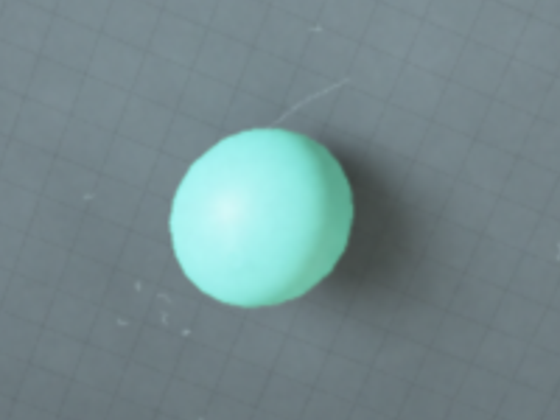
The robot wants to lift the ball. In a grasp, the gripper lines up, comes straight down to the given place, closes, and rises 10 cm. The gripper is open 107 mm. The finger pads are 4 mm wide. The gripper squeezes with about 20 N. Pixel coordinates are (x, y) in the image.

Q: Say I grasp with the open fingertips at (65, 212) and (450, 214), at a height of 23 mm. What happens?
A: It's held firmly, and lifts cleanly.
